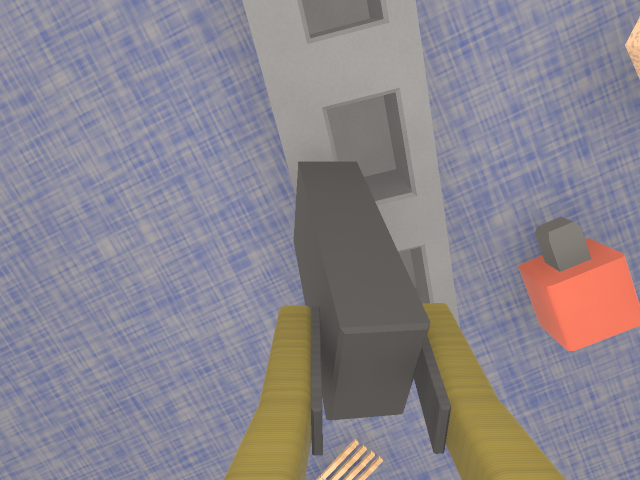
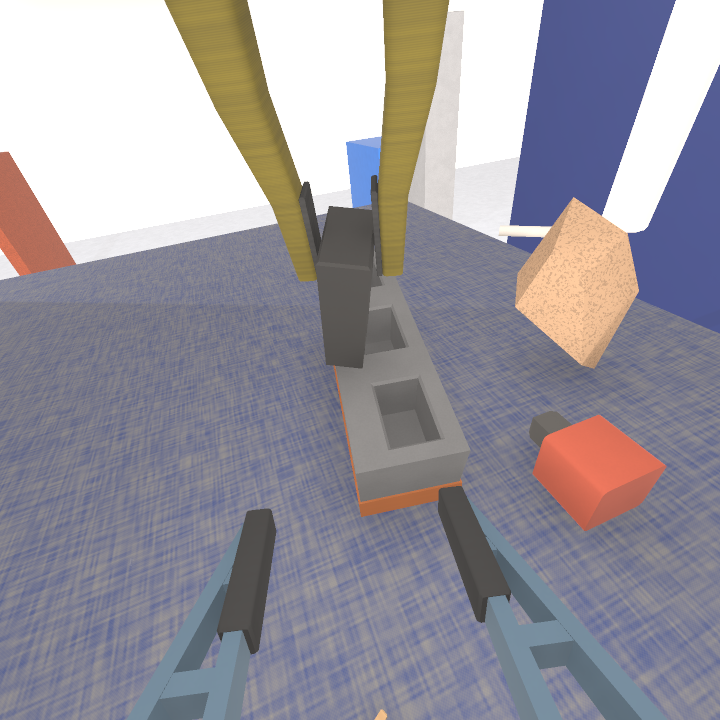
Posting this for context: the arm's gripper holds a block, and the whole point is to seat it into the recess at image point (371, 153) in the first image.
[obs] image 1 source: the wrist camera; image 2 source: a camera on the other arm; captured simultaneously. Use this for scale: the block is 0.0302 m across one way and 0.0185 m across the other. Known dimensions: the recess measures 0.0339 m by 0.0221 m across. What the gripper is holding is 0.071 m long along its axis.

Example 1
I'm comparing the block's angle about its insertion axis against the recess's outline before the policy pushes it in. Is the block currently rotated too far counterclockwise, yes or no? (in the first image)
No.
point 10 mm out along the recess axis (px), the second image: (378, 314)
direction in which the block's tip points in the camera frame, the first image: [-0.14, -0.59, 0.79]
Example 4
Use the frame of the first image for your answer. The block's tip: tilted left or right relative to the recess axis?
left
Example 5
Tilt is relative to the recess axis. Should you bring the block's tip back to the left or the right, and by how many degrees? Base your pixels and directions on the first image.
The right, 2°
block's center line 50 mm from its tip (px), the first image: (355, 308)
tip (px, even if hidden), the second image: (347, 342)
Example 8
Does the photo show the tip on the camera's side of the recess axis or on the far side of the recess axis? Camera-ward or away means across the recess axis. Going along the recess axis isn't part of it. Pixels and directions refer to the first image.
far side
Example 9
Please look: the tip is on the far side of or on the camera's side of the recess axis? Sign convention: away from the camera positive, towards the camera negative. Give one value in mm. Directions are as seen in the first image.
9
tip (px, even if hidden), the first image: (323, 201)
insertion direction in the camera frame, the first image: [-0.04, -0.42, 0.91]
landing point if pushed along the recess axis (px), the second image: (348, 347)
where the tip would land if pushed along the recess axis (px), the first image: (322, 197)
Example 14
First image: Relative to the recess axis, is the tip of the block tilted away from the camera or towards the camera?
towards
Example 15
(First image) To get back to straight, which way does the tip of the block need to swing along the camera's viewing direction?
Away from the camera
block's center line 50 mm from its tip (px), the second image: (348, 275)
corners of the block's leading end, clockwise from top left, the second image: (335, 318), (366, 322), (360, 367), (328, 364)
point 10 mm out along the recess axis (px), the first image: (376, 162)
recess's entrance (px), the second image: (378, 327)
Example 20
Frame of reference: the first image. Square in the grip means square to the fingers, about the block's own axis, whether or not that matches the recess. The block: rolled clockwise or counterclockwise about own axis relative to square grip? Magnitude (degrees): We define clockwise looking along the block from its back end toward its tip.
clockwise, 5°
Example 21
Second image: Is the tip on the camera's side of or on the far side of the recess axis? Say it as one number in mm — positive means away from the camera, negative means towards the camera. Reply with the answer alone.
-13
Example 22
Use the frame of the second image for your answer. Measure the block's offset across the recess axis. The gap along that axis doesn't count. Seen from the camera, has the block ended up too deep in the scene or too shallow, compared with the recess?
Too shallow
